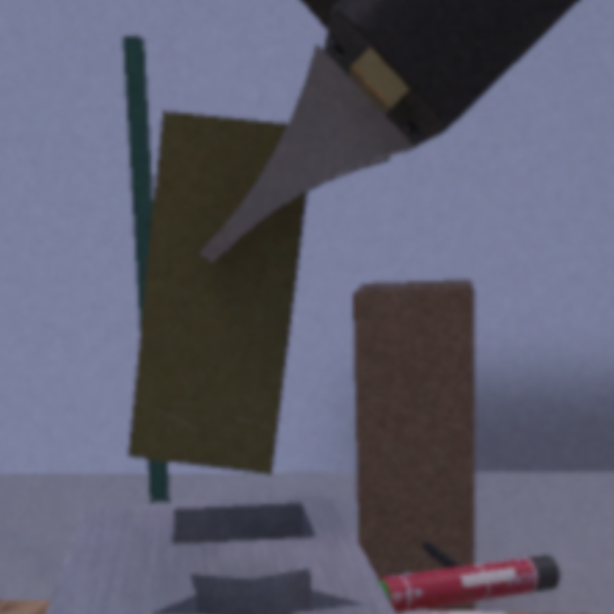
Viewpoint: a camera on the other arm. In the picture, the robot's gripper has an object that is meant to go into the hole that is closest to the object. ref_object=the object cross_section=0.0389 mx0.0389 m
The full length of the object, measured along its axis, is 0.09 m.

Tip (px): [204, 452]
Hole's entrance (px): [240, 522]
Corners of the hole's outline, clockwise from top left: [173, 508], [301, 502], [316, 537], [172, 544]
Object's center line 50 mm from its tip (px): [225, 275]
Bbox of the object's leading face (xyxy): [127, 432, 274, 475]
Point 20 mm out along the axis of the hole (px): [238, 455]
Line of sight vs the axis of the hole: 75 deg
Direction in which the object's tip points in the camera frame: [-0.11, 0.98, 0.19]
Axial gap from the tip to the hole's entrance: 23 mm
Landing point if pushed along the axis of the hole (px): [208, 530]
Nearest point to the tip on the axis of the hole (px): [237, 445]

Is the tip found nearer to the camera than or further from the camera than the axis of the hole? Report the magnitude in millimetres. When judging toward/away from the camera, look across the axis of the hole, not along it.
Unclear from this view: probably between 13 mm nearer and 1 mm further. A closer look or another angle would help.

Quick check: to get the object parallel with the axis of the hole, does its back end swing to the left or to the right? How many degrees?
Left, 9 deg

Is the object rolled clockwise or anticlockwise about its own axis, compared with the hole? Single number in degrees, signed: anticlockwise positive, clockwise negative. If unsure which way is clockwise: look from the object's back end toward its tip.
-5
